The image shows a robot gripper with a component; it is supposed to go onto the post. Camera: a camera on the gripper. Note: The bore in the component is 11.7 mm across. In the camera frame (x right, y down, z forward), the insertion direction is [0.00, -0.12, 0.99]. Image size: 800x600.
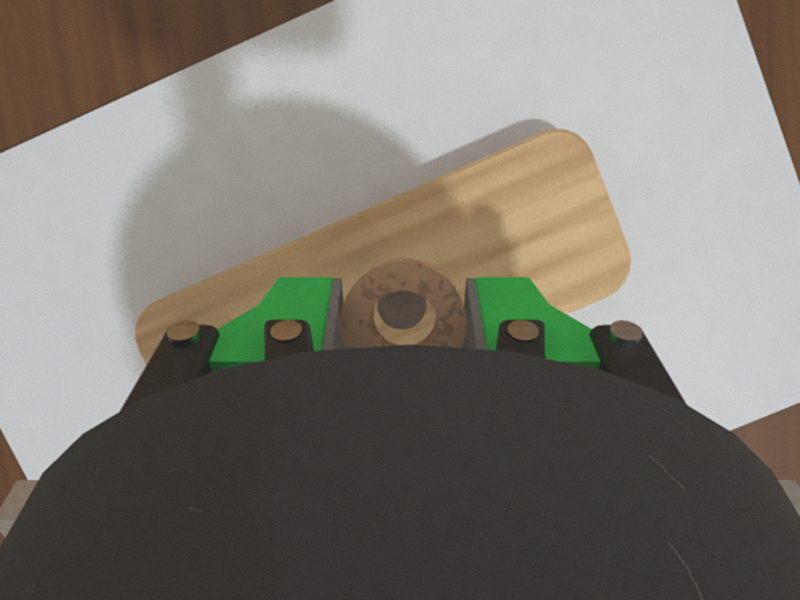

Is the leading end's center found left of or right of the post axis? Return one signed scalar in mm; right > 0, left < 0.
+0.5
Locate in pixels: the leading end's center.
[404, 314]
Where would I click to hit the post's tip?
[401, 305]
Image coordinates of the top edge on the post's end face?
[401, 280]
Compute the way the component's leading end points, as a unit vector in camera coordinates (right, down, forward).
[0.04, -0.13, 0.99]
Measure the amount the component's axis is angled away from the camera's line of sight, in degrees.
9.1
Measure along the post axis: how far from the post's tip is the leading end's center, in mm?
Hard to tell from nearly end-on: probably 8 to 21 mm. A side view would settle it.
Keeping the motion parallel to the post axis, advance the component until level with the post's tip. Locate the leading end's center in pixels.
[404, 306]
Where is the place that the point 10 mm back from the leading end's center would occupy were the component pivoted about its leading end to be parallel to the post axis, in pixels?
[405, 323]
